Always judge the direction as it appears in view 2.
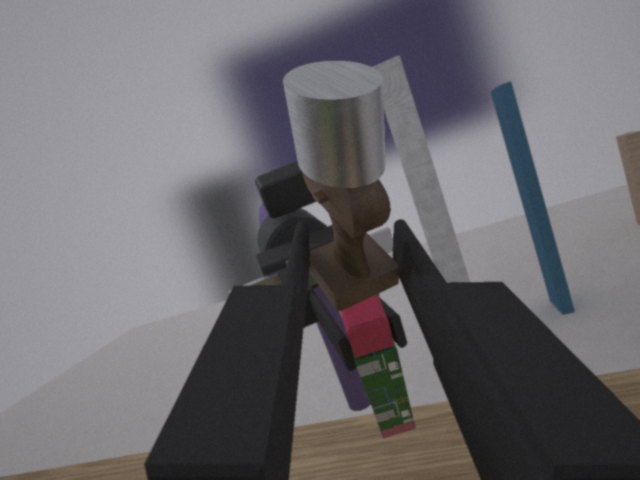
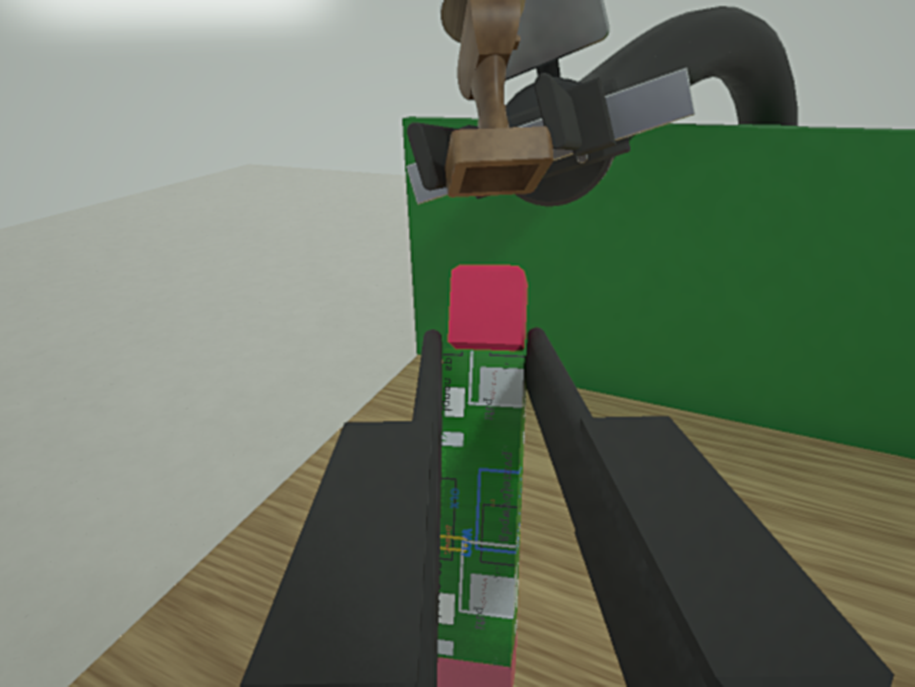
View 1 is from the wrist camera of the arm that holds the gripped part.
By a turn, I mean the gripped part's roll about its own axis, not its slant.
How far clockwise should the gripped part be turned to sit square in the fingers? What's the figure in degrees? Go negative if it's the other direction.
-26
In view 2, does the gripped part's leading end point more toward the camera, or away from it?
toward
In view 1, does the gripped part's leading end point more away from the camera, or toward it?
away
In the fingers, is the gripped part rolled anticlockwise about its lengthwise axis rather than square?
no
